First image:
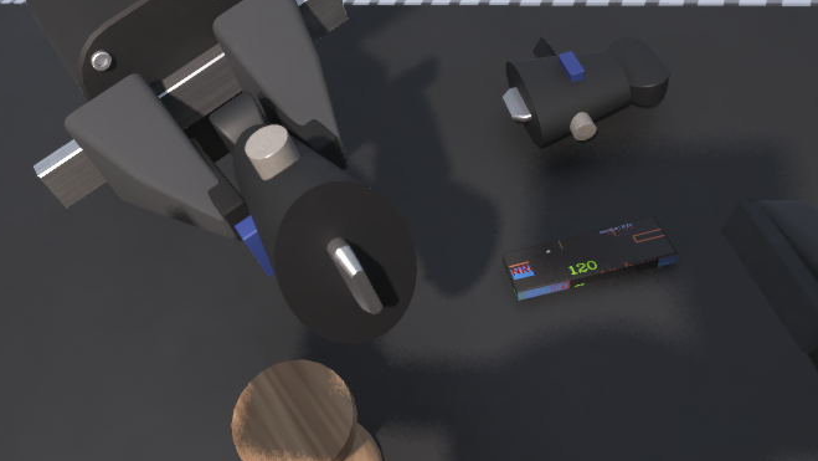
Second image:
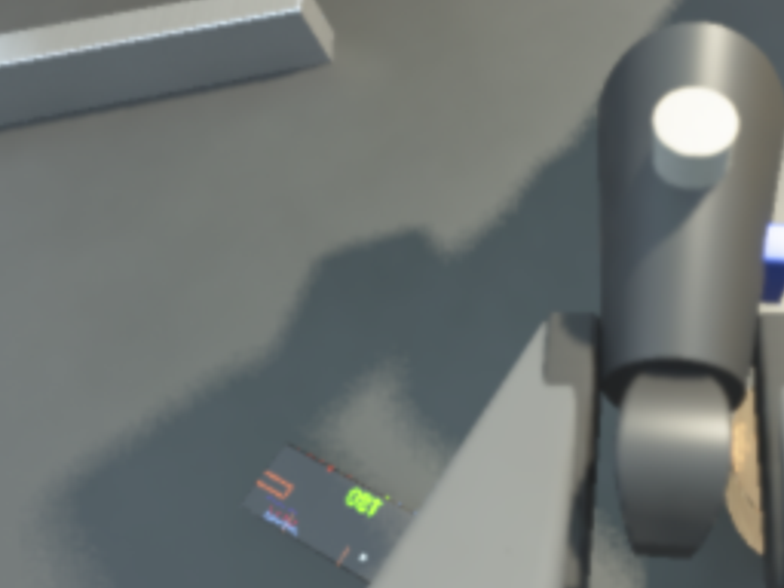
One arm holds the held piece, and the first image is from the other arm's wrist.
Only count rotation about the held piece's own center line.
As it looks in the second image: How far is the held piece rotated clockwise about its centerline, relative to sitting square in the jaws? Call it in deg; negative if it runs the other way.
2.3
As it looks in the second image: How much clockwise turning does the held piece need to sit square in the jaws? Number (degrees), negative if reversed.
-2.3
